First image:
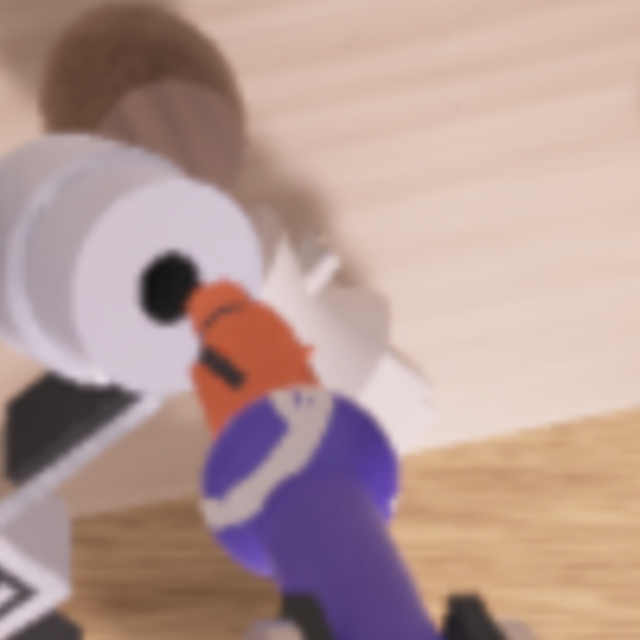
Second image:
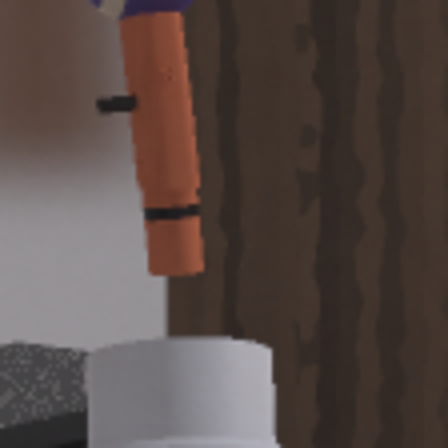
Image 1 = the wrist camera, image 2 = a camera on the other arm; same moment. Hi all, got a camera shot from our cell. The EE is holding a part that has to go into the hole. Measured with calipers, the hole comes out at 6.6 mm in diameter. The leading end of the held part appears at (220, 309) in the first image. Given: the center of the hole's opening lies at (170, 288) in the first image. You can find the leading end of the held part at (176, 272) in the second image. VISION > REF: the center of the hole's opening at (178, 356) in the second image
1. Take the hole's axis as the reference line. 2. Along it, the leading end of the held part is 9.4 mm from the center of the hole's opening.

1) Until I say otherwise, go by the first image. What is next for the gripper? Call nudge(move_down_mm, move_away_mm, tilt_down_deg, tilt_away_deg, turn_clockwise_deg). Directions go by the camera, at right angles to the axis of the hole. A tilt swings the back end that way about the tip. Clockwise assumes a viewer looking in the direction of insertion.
nudge(-0.1, 0.0, -17, 14, 0)
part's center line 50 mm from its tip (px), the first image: (350, 596)
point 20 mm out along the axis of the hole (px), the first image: (283, 333)
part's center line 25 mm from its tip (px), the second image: (152, 45)
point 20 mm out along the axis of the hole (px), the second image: (170, 181)
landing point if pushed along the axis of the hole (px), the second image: (179, 356)
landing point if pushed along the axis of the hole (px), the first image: (170, 289)
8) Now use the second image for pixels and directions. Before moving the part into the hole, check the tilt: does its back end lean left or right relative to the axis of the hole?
left
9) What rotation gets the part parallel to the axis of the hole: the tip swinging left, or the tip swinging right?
left
